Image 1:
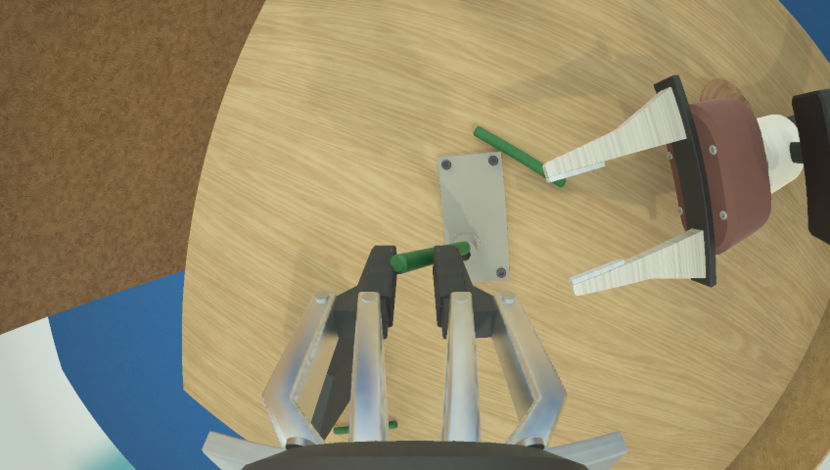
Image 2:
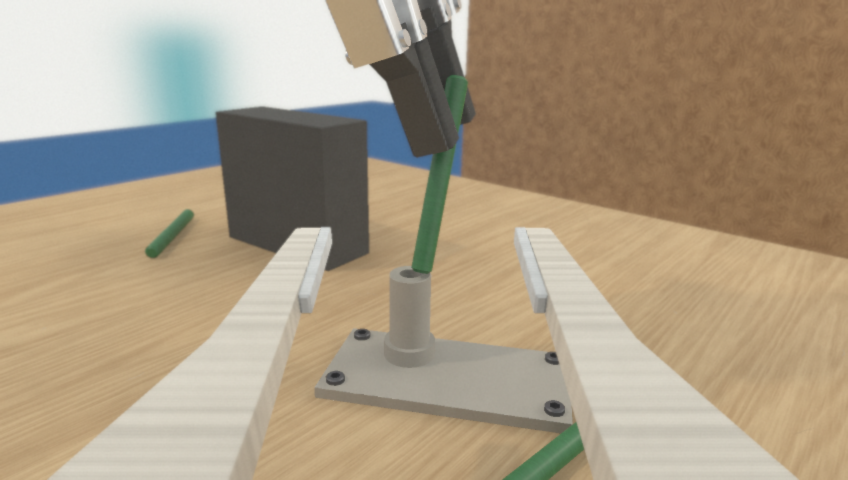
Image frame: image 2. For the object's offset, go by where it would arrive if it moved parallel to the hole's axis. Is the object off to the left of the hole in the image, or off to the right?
It's off to the right.

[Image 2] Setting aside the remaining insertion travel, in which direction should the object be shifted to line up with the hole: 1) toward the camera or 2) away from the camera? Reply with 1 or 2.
2

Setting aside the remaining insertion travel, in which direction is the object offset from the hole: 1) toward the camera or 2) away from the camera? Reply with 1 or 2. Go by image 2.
1

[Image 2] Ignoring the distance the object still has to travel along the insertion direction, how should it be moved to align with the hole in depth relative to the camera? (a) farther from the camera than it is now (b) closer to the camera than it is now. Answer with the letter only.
a

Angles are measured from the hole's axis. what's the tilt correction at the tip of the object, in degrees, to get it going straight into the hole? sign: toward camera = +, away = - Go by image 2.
-17.0°

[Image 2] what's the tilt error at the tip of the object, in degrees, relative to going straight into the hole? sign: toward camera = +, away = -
+17.0°

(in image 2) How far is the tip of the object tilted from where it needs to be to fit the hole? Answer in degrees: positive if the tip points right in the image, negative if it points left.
-9.8°
